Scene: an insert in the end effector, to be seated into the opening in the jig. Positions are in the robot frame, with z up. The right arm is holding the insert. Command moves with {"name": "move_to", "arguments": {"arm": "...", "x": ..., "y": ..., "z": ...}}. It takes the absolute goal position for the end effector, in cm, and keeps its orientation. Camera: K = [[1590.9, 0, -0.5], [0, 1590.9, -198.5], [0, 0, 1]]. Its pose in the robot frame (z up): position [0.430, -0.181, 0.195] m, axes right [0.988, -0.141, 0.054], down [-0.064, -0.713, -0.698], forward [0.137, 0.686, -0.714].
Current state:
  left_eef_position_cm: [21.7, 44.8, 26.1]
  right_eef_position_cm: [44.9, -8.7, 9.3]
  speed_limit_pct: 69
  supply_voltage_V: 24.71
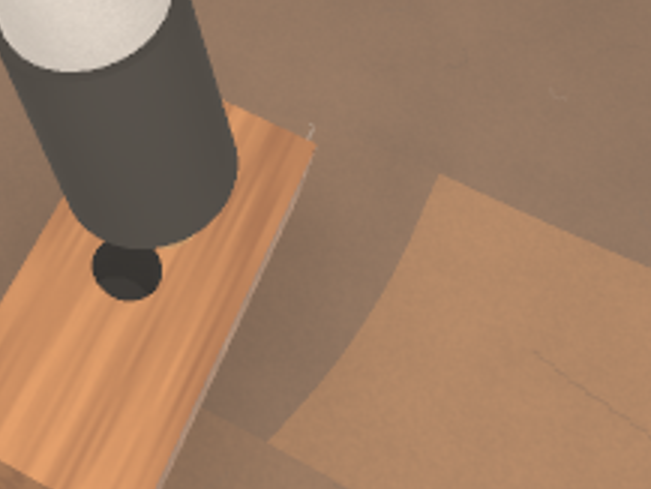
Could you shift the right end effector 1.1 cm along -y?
{"name": "move_to", "arguments": {"arm": "right", "x": 44.9, "y": -9.8, "z": 9.3}}

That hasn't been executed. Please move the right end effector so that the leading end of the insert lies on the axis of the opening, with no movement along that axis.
{"name": "move_to", "arguments": {"arm": "right", "x": 44.7, "y": -8.4, "z": 9.3}}
